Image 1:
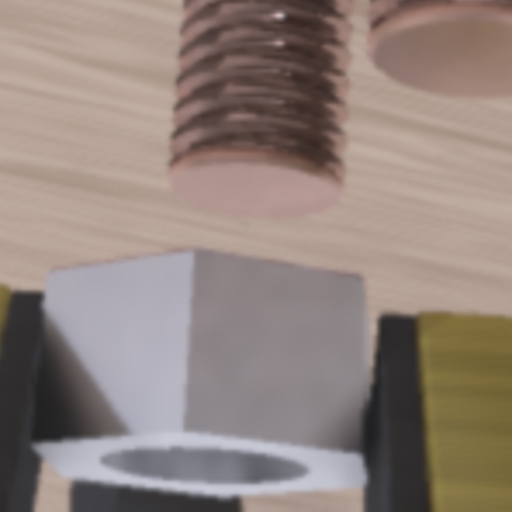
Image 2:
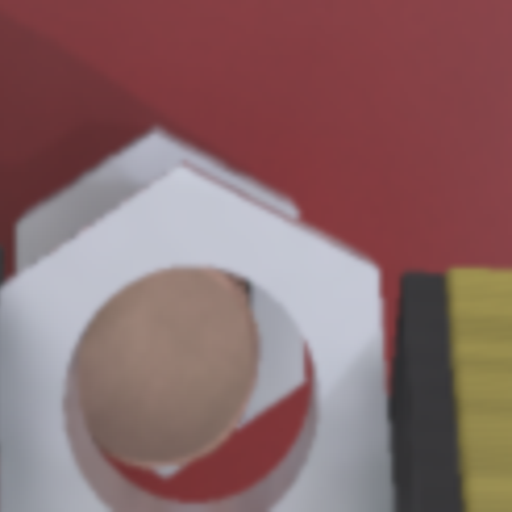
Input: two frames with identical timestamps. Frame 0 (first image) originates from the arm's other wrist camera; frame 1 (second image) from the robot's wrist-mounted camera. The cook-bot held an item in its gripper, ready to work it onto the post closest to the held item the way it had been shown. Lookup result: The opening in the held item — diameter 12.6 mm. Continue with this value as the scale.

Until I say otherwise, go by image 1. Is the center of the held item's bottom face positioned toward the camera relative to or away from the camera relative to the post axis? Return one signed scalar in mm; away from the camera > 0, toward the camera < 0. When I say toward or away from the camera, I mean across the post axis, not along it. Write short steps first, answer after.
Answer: Leading end at (214, 293), post at (255, 192)
Gap along the axis ≈ 6.6 mm
Pushed straight on, it lands at (222, 190)
Its miss has a component of 0.7 px away from the camera
Scale that way ≈ 4.97 px/mm
Offset = 0.7 / 4.97 = 0.1 mm
Answer: 0.1
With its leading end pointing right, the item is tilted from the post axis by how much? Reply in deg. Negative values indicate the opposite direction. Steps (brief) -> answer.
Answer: Leading end at (214, 293)
10 mm back along its center line: (204, 462)
If it were straight, that would be at (200, 461)
The difference has a component of 4.7 px right
At about 16.67 px/mm, that's 4.7 / 16.67 = 0.3 mm
Its back end leans asin(0.3 / 10) = 2° that way, so its leading end points left
Answer: -2
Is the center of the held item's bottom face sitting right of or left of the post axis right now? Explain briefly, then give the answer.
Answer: Leading end at (214, 293), post at (255, 192)
Gap along the axis ≈ 6.6 mm
Pushed straight on, it lands at (222, 190)
Its miss has a component of 32.7 px left
Scale that way ≈ 15.47 px/mm
Offset = 32.7 / 15.47 = 2.1 mm
Answer: Left
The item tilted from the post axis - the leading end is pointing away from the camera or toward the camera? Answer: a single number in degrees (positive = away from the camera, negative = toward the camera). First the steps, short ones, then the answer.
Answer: If it were straight, the item would be seen about 75° from end-on
It's seen about 76° from end-on
Its back end leans 76 - 75 = 1° away from the camera, so its leading end points toward the camera
Answer: -1
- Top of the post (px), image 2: (156, 359)
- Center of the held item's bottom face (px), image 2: (195, 376)
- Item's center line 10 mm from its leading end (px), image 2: (191, 400)
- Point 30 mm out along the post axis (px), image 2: (150, 457)
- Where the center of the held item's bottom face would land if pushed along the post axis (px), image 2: (194, 358)
